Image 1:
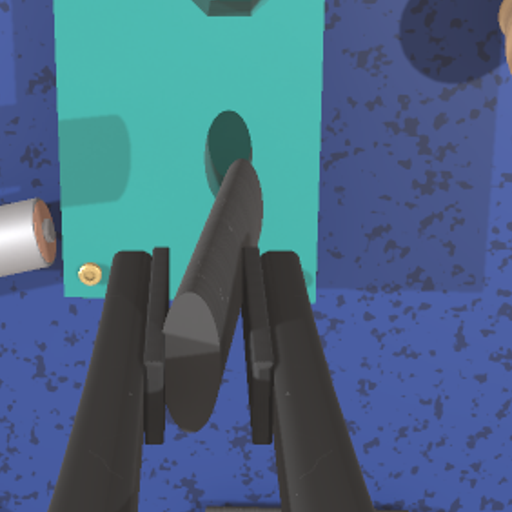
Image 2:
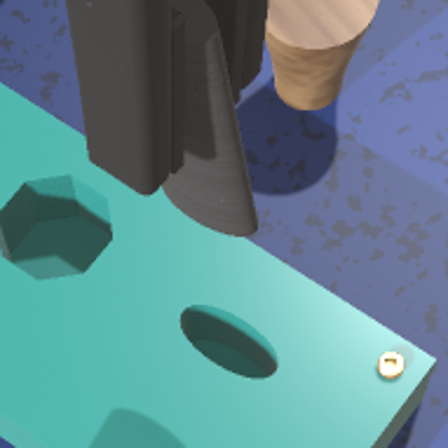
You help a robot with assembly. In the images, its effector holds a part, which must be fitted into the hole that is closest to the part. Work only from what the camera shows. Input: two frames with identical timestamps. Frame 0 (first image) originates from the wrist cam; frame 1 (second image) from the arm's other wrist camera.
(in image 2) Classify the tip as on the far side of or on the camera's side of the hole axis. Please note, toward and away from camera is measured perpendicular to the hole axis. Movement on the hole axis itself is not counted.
Far side
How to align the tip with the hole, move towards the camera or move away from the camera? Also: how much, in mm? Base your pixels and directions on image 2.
Towards, 5.3 mm
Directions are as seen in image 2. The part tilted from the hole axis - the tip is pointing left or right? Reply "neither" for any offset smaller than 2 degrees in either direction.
Right
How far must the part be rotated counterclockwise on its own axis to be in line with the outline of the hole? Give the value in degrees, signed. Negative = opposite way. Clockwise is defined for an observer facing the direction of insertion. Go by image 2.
0
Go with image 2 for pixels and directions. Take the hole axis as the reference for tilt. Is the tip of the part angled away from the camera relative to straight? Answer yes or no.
yes
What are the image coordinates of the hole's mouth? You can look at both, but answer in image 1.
(228, 158)
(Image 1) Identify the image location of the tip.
(241, 210)
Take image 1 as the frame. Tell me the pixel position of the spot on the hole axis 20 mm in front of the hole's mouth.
(226, 201)
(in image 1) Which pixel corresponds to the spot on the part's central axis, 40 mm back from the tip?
(198, 337)
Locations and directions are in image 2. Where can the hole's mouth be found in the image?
(228, 341)
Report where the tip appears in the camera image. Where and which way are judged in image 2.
(208, 202)
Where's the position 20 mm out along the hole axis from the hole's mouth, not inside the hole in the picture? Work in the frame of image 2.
(227, 284)
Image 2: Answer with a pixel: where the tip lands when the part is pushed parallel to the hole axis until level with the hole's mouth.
(213, 313)
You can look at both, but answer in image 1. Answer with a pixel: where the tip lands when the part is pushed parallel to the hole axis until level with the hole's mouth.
(242, 133)
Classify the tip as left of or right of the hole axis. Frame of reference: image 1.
Right
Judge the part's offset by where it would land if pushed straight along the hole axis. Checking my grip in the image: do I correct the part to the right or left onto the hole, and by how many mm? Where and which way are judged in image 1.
Left, 2.5 mm
